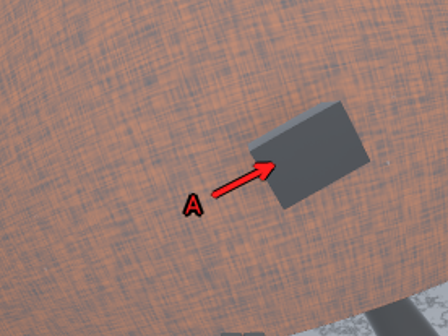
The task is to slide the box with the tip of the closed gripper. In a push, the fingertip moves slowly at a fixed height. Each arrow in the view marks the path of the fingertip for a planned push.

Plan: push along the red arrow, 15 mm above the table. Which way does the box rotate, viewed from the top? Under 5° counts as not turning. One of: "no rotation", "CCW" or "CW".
no rotation
